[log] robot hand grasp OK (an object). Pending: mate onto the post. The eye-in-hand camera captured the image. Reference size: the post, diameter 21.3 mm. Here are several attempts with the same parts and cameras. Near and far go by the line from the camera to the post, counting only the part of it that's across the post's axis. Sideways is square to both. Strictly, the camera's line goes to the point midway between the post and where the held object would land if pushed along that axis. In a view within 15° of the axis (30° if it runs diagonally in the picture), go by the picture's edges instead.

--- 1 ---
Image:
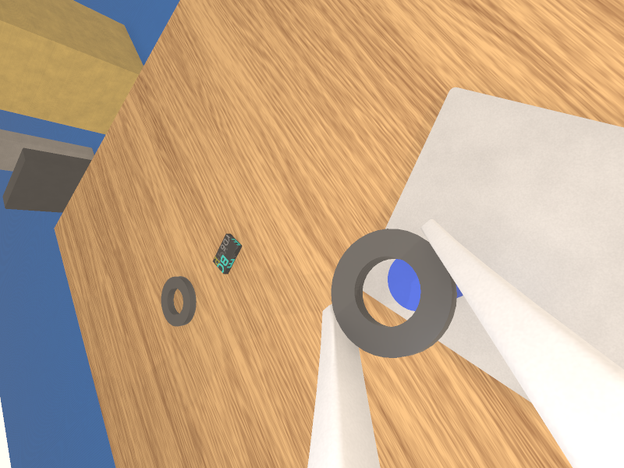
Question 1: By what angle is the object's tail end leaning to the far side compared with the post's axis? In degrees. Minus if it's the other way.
-4
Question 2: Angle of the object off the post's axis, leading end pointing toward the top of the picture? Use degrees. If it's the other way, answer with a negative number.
-9
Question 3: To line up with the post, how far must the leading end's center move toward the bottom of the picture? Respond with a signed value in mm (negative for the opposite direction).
-2.1

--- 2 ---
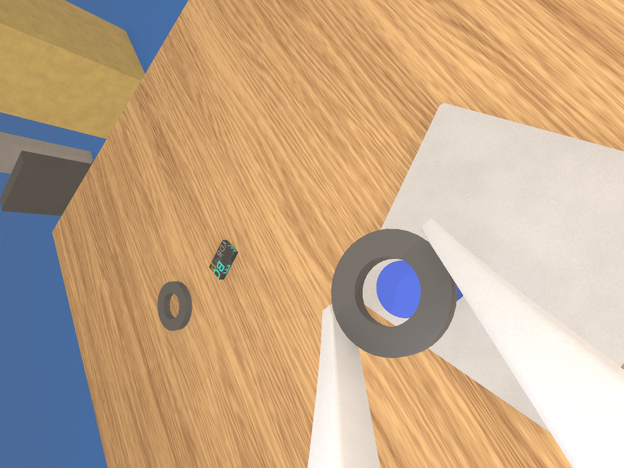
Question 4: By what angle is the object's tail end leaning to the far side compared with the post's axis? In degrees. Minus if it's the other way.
-3
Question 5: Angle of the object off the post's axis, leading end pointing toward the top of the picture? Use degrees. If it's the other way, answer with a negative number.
-8
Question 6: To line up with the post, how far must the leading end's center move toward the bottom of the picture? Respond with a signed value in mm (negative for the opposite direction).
-0.5

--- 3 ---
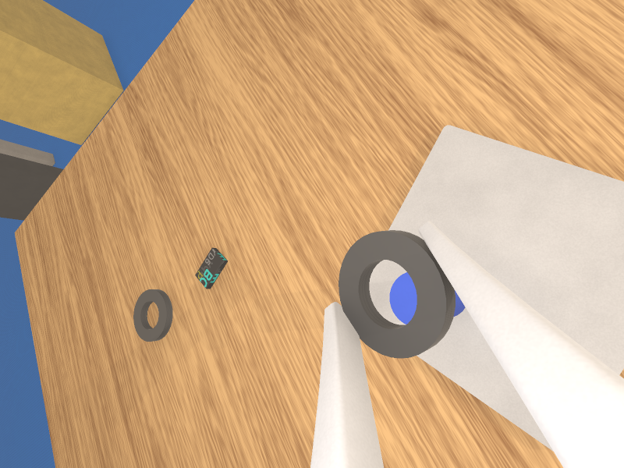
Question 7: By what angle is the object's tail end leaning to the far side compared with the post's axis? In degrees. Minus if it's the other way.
17
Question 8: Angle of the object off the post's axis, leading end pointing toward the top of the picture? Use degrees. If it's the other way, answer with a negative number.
8
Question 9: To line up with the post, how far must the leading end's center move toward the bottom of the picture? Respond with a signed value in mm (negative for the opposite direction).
3.2

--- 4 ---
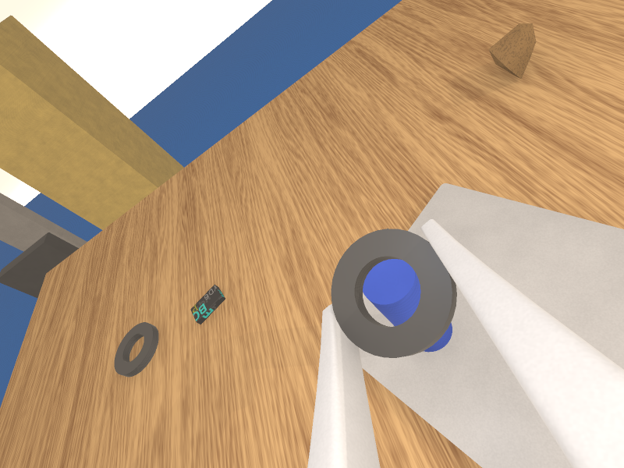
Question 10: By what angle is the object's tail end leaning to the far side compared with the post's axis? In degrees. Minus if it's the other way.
-16
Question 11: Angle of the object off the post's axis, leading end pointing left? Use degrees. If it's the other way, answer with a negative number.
-14

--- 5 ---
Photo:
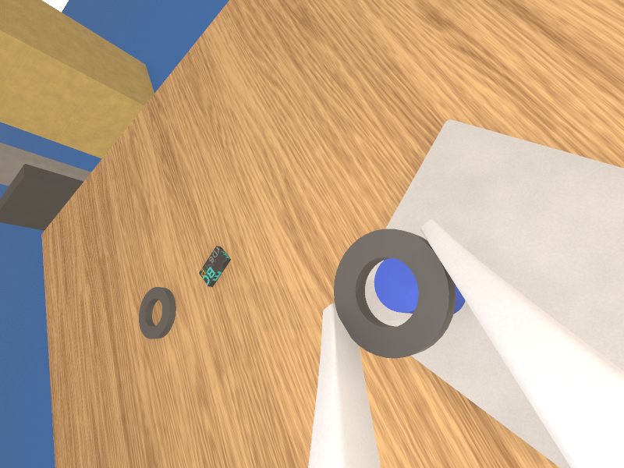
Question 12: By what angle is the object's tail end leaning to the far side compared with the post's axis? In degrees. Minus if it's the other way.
5
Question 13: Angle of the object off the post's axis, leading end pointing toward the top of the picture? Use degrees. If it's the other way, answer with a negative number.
6
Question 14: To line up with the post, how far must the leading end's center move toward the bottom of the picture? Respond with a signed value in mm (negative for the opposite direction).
-3.8

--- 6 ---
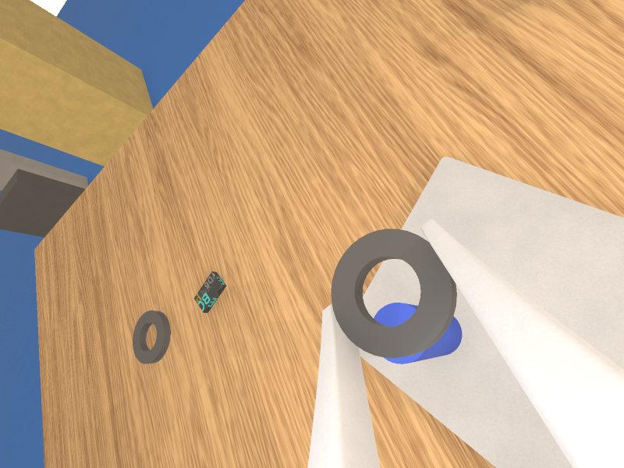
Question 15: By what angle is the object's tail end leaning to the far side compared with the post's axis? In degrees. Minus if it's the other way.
1
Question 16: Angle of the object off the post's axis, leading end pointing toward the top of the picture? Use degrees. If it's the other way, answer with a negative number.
1
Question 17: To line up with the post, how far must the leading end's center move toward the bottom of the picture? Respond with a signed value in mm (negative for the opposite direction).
13.5

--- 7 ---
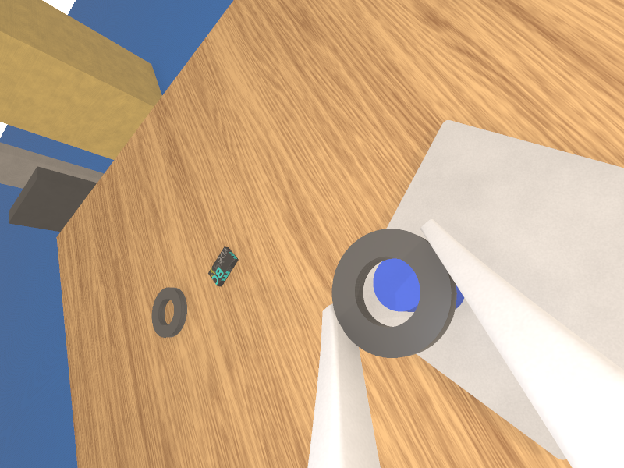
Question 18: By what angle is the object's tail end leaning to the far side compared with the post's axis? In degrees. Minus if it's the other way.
0
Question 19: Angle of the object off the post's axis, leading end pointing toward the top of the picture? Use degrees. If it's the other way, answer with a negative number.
0
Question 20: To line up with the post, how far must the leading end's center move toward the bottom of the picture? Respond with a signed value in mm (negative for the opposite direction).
-3.7

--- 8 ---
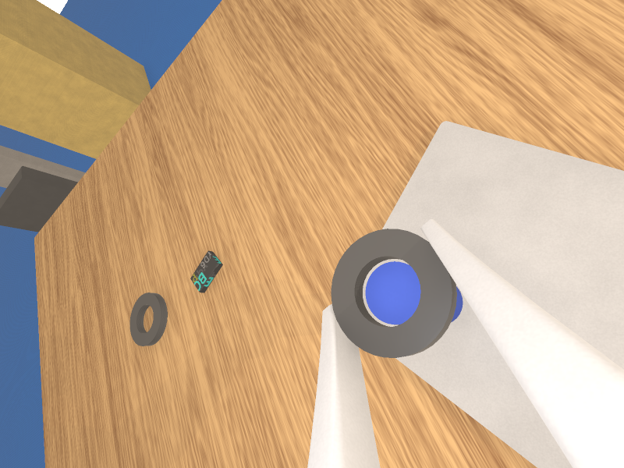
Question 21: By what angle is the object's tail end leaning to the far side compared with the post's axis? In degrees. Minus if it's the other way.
0
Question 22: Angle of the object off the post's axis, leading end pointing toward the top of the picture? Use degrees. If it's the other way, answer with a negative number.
0
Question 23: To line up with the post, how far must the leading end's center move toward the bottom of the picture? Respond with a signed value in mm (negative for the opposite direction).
0.0
